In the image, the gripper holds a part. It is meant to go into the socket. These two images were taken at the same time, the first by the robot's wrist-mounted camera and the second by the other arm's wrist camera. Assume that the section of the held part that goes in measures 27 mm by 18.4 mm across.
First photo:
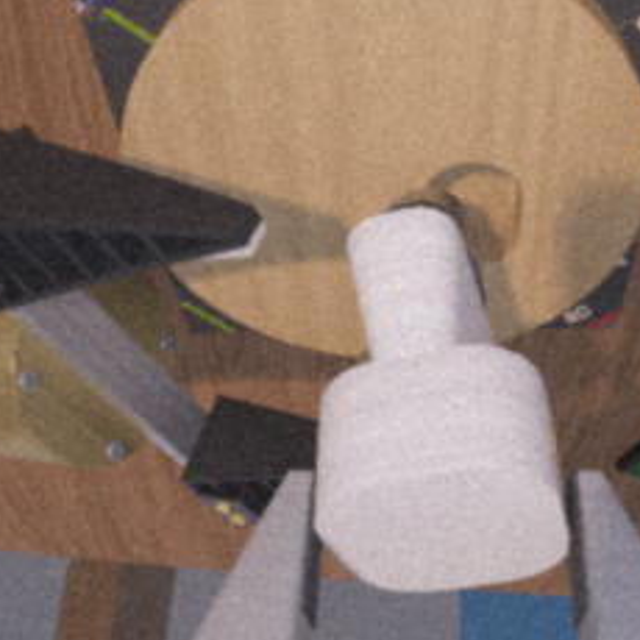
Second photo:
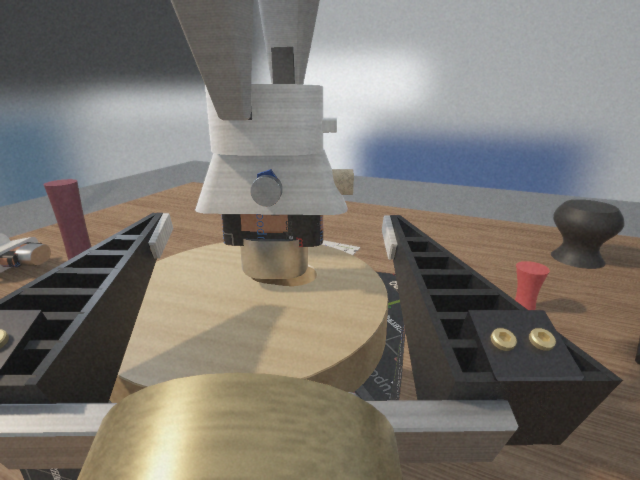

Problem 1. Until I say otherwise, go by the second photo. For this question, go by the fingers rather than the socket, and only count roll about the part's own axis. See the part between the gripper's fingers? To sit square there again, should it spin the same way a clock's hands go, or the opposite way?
It should spin the same way as a clock's hands, by 14°.
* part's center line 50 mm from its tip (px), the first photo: (442, 431)
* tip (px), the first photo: (432, 235)
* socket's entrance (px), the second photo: (283, 272)
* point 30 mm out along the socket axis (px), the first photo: (475, 320)
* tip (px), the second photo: (275, 269)
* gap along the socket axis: 5.6 mm
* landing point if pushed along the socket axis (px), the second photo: (276, 281)

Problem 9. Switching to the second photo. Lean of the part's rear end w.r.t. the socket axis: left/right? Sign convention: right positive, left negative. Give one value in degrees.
1

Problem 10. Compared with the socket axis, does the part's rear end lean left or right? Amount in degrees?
right, 1°
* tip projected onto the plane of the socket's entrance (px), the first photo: (432, 218)

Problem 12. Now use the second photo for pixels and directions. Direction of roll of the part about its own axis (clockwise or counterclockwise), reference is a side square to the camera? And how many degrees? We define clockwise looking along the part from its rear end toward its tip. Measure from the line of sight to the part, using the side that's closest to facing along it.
clockwise, 10°

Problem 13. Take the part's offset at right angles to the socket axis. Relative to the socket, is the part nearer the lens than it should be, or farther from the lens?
Nearer

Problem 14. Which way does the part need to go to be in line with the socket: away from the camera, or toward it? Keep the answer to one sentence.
It needs to go away from the camera.
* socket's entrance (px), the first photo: (472, 219)
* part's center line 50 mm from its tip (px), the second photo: (269, 145)
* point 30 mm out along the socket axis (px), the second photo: (280, 207)

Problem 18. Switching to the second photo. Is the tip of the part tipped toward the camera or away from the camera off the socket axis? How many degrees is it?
toward, 2°

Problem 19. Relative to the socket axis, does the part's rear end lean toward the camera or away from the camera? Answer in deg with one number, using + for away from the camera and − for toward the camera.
2

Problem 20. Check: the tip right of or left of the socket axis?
left

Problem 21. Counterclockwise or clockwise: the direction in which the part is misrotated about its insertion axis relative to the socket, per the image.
counterclockwise
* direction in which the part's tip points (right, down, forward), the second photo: [0.00, 0.94, 0.33]

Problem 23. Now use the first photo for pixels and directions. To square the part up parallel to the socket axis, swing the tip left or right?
right

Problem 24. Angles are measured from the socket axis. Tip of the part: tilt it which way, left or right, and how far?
3° to the right

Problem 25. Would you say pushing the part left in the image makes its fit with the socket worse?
Yes

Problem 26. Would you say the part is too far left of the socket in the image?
Yes
